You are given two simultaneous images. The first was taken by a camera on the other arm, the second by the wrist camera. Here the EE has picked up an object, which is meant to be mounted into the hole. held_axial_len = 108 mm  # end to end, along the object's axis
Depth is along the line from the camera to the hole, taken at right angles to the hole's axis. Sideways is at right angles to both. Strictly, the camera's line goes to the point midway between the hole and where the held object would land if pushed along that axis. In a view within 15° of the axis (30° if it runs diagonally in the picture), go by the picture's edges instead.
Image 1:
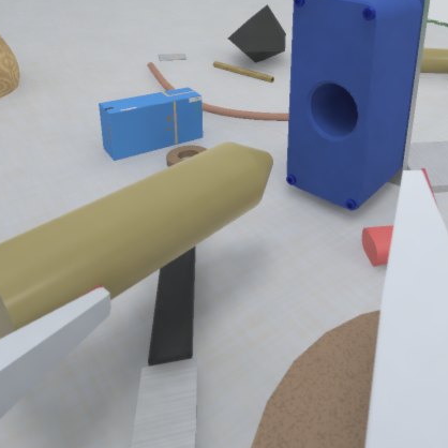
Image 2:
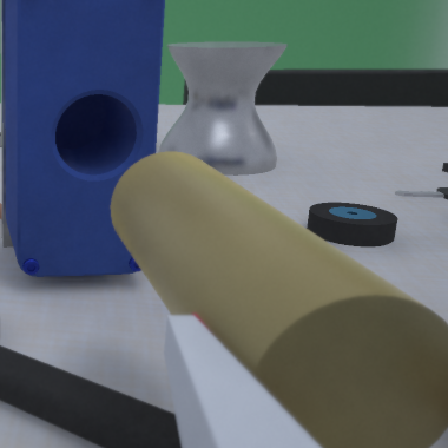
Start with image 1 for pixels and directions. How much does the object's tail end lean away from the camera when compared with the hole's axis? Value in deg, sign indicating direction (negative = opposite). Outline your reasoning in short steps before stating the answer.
If it were straight, the object would be seen about 48° from end-on
It's seen about 49° from end-on
Its tail end leans 49 - 48 = 1° further from the camera, so its tip points nearer to the camera
So: 1
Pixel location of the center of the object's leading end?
[266, 159]
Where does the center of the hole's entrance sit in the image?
[331, 111]
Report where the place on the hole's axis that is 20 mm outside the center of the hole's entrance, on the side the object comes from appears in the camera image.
[310, 122]
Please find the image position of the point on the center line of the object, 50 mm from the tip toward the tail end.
[173, 210]
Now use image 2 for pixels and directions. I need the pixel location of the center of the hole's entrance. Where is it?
[97, 136]
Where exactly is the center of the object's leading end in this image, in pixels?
[147, 187]
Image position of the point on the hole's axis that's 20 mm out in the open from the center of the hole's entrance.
[109, 146]
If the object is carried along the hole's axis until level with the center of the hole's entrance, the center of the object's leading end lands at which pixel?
[103, 149]
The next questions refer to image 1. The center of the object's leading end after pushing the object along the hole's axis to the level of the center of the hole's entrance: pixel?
[335, 121]
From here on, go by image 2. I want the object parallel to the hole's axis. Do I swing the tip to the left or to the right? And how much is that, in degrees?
left, 1 degree
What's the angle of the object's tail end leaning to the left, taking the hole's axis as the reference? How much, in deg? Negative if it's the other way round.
1
